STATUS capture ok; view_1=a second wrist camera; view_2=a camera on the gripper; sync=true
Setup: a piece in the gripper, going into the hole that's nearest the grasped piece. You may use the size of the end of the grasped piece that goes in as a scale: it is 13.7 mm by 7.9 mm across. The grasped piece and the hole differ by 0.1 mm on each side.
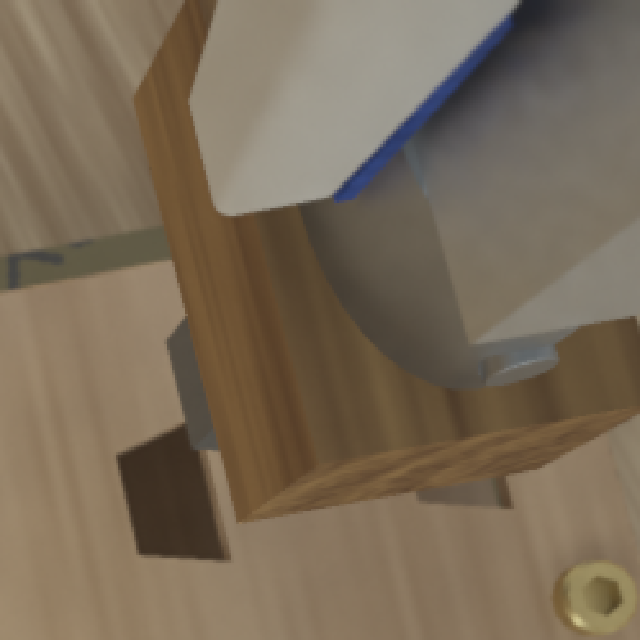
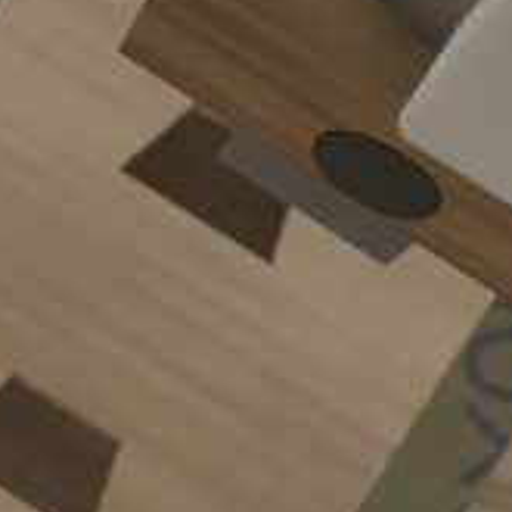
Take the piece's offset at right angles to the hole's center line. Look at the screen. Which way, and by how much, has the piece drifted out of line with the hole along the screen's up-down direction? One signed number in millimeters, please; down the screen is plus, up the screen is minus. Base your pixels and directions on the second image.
+4 mm
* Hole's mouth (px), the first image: (170, 496)
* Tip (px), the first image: (223, 388)
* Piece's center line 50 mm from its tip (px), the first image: (565, 42)
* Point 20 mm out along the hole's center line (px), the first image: (242, 434)
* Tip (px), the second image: (328, 166)
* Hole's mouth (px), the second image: (223, 174)
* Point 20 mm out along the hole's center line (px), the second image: (301, 66)
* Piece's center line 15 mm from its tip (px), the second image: (407, 89)
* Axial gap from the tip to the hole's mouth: 14 mm
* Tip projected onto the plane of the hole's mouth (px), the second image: (272, 230)
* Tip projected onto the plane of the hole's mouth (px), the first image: (176, 435)
